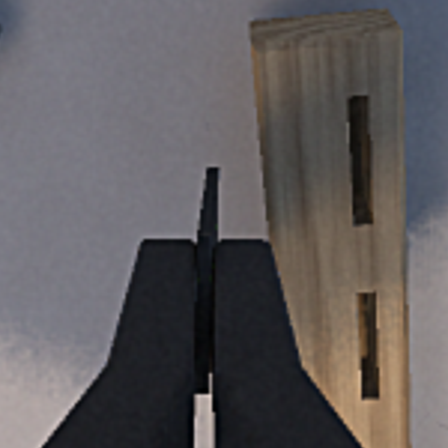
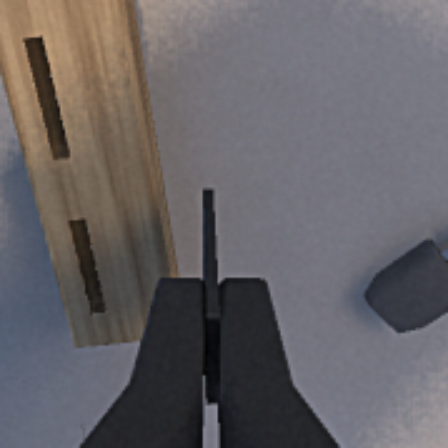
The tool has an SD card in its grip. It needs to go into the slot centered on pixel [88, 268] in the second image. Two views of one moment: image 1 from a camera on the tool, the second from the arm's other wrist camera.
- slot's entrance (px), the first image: (360, 162)
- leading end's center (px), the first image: (212, 232)
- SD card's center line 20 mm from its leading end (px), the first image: (207, 279)
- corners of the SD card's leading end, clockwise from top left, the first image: (207, 167), (219, 167), (216, 294), (205, 294)
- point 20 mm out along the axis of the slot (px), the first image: (379, 219)
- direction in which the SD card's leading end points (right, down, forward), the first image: [0.04, -0.19, 0.98]
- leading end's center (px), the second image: (207, 232)
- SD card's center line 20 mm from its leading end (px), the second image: (210, 308)
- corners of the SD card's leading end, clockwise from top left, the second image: (202, 188), (213, 188), (212, 272), (202, 273)
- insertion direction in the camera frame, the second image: [-0.03, -0.45, 0.89]
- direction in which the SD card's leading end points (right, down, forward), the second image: [-0.04, -0.60, 0.80]
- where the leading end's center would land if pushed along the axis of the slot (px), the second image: (207, 221)
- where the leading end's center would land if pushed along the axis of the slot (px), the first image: (212, 219)
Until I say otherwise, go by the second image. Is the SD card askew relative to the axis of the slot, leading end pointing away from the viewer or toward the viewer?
toward
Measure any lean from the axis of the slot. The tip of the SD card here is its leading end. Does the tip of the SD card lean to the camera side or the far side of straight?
It leans to the camera side, by 9°.
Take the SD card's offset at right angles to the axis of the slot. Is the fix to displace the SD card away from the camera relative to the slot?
Yes
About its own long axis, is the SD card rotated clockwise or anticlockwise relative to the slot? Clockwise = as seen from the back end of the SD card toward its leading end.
clockwise
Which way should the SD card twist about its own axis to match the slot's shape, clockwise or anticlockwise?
anticlockwise
